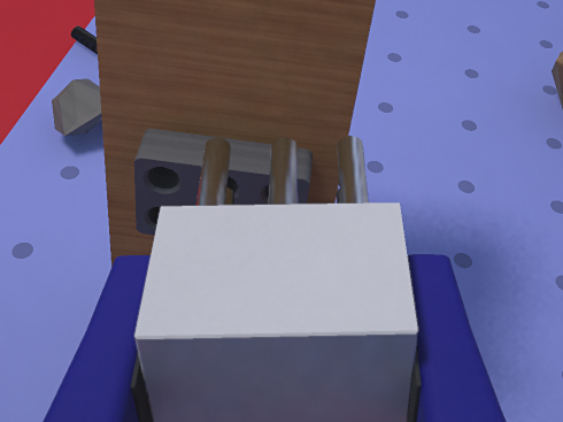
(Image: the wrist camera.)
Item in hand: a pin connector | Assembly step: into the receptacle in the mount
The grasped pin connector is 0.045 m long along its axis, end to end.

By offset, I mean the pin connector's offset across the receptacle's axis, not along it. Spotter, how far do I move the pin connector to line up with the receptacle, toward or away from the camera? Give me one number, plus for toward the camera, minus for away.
-20.9 mm
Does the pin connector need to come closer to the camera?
No.
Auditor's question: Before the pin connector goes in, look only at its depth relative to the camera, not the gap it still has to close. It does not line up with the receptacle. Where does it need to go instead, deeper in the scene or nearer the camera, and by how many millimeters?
Deeper in the scene, 20.9 mm
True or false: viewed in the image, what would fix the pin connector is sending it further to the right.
False
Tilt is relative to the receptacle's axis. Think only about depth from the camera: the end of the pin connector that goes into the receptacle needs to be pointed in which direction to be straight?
Toward the camera
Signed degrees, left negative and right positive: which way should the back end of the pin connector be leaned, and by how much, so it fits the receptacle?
-4.0°
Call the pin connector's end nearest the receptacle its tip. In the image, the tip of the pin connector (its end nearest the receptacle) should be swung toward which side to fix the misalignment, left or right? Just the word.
right
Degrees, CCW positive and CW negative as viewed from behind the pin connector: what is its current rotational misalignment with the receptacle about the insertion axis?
7.1°
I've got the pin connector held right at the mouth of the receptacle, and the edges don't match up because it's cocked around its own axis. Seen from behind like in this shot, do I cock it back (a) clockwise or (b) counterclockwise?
a
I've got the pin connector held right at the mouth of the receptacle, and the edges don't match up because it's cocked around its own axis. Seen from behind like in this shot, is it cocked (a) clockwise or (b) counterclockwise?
b
